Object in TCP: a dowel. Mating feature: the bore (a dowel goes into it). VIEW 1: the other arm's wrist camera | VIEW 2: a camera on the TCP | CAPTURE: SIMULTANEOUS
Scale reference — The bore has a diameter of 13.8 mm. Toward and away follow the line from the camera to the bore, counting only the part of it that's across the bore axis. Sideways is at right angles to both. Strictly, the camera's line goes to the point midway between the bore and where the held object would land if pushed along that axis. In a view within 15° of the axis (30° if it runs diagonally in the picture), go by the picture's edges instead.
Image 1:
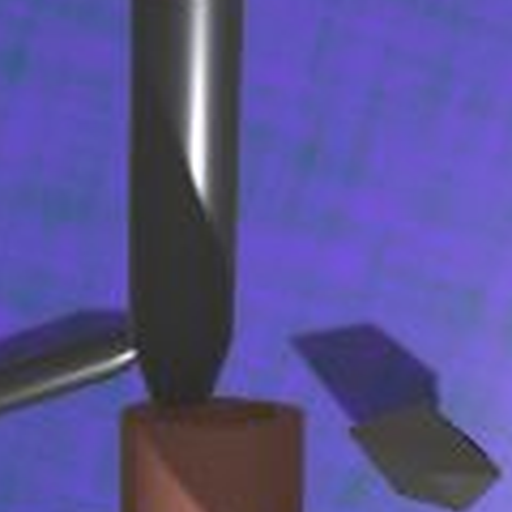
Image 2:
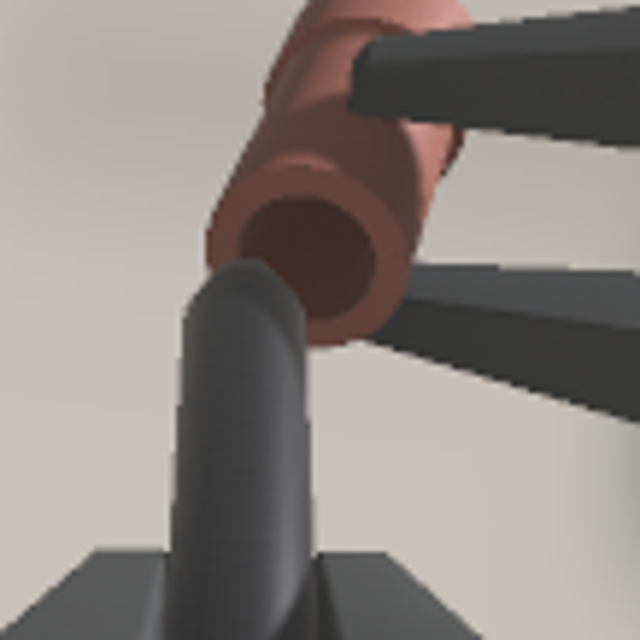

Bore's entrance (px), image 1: (213, 412)
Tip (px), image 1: (180, 395)
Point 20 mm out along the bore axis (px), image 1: (215, 229)
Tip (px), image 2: (244, 290)
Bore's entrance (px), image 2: (305, 259)
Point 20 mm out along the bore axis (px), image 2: (264, 362)
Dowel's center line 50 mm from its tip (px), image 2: (241, 596)
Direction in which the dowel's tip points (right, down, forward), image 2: [-0.03, -0.56, 0.83]
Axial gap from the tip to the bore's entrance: 0.9 mm
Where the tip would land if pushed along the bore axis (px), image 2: (246, 286)
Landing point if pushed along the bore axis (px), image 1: (180, 402)

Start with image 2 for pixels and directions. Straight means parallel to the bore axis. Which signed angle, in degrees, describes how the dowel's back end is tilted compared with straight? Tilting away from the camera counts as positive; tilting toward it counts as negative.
-4°

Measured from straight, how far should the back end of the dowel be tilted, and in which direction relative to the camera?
4°, away from the camera

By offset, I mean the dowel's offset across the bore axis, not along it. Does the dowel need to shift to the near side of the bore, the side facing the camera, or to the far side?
near

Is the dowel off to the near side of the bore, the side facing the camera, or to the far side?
far

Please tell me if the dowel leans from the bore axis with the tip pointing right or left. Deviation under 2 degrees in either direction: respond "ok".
Left
